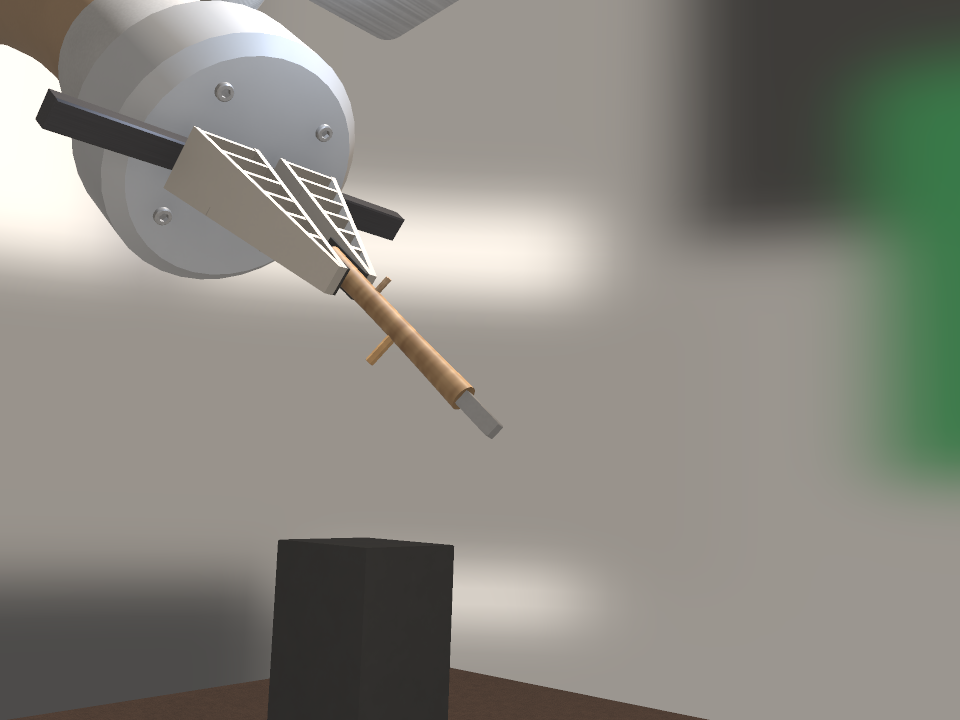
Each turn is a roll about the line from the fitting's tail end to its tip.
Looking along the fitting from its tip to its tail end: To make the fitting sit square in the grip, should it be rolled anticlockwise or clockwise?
Anticlockwise

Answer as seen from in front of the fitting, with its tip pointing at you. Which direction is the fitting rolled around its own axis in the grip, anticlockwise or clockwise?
Clockwise

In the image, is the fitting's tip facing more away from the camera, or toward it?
Toward

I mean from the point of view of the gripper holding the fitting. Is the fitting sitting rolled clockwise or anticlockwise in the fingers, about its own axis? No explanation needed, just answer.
Anticlockwise
